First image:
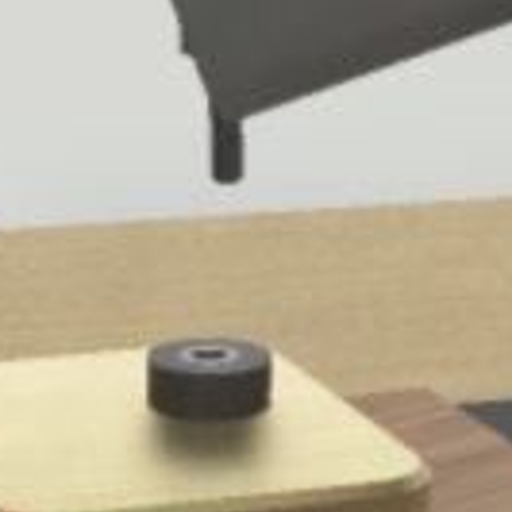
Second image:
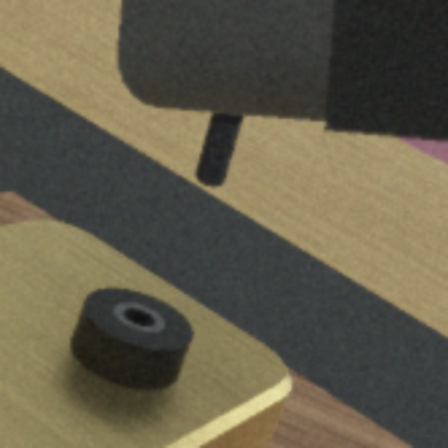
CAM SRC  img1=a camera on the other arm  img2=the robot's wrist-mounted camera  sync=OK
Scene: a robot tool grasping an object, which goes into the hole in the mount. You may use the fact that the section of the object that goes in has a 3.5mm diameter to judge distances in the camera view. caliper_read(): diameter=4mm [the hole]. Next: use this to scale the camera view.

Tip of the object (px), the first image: (227, 181)
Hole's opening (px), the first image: (209, 355)
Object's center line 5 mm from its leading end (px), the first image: (226, 135)
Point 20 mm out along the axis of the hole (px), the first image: (210, 169)
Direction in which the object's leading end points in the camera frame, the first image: [0.07, 0.94, 0.35]
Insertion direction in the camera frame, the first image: [0.02, 0.96, 0.29]
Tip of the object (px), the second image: (208, 182)
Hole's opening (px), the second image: (139, 317)
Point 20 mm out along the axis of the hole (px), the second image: (196, 162)
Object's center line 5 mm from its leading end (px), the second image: (220, 141)
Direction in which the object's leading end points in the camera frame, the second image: [-0.27, 0.94, 0.22]
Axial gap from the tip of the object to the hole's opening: 18 mm
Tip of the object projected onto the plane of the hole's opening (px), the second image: (155, 325)
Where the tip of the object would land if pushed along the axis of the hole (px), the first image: (226, 352)
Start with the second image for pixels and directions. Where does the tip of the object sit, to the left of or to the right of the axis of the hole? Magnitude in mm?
2 mm right
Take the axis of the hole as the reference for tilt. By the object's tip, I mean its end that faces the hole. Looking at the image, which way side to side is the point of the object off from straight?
Right
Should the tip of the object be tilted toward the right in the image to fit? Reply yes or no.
no
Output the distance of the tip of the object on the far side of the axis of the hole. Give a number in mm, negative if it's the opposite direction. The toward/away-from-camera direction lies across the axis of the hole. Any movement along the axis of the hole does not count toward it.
-1
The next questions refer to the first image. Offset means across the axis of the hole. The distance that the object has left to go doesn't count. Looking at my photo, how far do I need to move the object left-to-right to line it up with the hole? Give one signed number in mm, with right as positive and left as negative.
-2 mm
